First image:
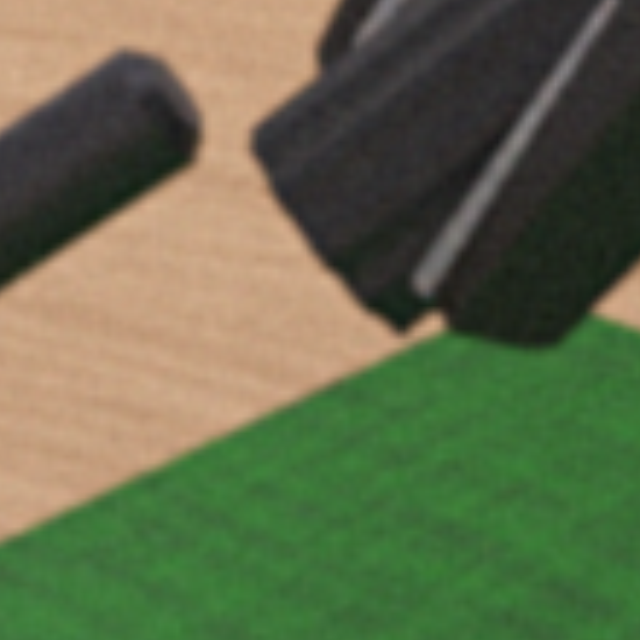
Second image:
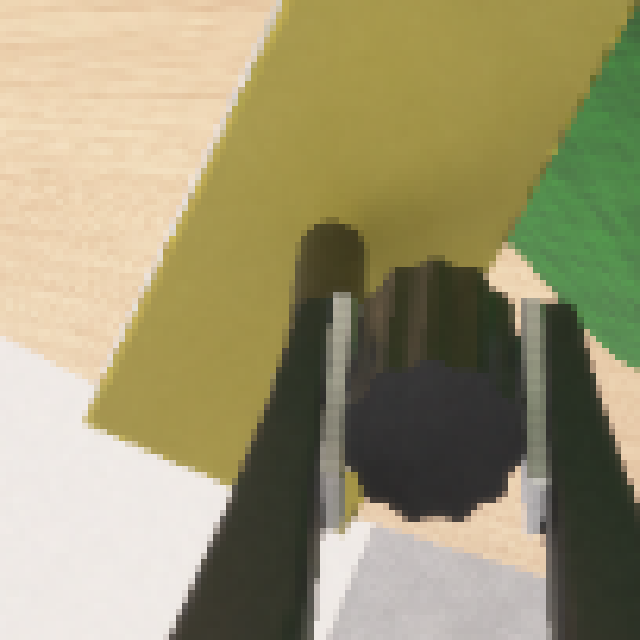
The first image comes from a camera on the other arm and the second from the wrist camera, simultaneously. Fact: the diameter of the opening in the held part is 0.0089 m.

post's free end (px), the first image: (179, 92)
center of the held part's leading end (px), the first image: (328, 232)
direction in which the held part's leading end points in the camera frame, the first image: [-0.77, 0.62, 0.17]
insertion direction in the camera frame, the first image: [-0.81, 0.55, 0.18]
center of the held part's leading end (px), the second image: (437, 331)
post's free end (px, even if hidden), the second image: (324, 373)
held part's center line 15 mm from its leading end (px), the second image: (434, 399)
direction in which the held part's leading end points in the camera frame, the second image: [0.05, -0.37, 0.93]
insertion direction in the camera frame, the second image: [-0.01, -0.32, 0.95]
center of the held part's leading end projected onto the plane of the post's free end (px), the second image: (435, 318)
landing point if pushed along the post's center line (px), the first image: (275, 266)
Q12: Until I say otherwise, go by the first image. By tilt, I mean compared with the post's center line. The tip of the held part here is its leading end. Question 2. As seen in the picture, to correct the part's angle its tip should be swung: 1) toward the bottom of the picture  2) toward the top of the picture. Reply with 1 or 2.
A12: 2
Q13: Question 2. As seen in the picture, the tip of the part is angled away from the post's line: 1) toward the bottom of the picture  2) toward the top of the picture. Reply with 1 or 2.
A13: 1
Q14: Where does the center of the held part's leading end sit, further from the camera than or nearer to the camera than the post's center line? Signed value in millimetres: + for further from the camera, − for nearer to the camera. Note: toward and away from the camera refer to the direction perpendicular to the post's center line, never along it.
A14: -3.9
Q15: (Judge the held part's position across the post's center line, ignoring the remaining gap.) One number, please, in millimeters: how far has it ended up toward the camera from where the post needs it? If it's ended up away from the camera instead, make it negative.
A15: +3.9 mm
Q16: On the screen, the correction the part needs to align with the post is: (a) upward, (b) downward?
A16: (a) upward
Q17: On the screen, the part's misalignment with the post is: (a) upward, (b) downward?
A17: (b) downward
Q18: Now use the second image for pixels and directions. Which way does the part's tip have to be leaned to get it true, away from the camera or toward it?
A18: Away
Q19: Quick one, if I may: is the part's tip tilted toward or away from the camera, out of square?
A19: Toward
